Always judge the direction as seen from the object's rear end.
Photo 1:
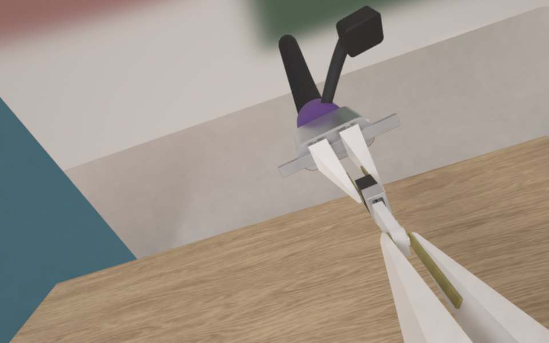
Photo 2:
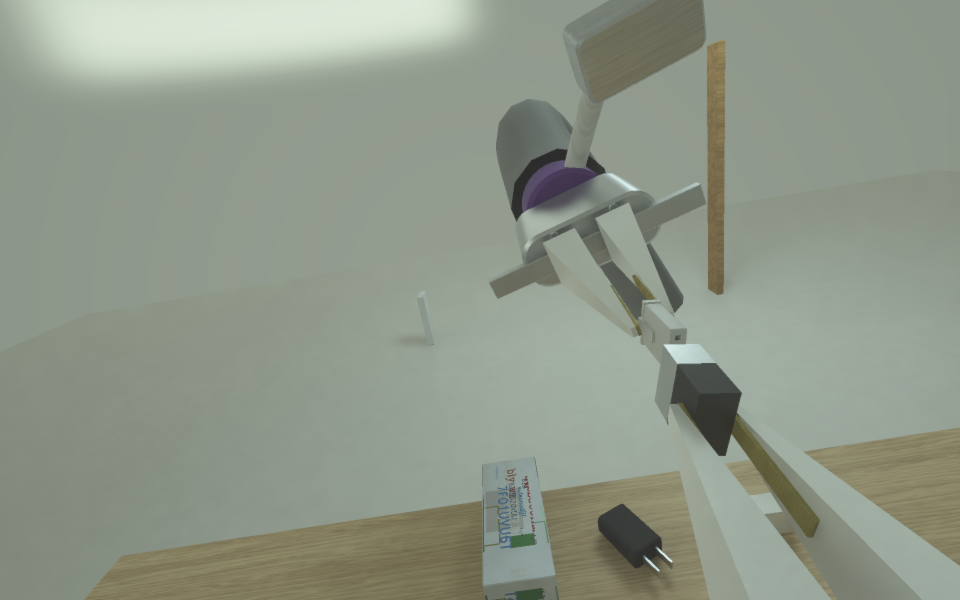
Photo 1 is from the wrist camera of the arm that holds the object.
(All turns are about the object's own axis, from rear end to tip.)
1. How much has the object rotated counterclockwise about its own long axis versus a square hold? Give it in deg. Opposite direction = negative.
+22.4
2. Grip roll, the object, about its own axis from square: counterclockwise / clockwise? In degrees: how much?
Counterclockwise, 22.4 degrees
